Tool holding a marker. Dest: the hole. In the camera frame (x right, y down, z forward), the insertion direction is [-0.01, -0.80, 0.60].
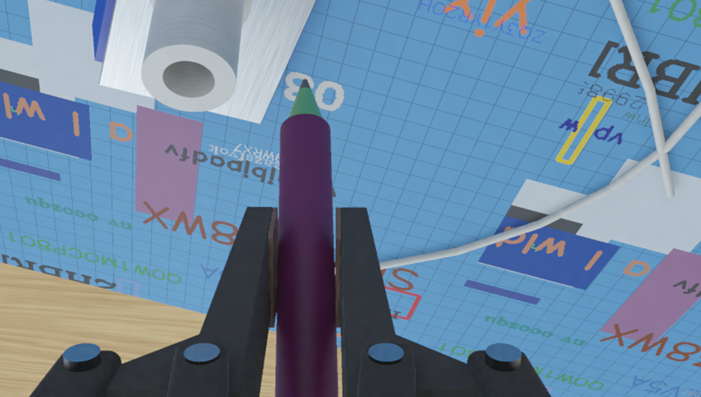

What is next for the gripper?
Shift the marker 27.3 mm to the left and 5.8 mm further from the camera. Then push it straight in.
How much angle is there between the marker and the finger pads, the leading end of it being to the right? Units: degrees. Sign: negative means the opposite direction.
-1
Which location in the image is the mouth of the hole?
(188, 79)
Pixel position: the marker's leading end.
(305, 80)
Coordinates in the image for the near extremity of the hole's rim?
(189, 61)
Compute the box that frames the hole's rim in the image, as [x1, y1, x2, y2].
[162, 60, 214, 97]
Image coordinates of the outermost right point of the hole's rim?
(215, 82)
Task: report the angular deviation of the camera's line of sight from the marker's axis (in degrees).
45
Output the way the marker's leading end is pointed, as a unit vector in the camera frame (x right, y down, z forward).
[-0.04, -0.80, 0.60]
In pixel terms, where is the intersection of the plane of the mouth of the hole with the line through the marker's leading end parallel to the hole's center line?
(305, 74)
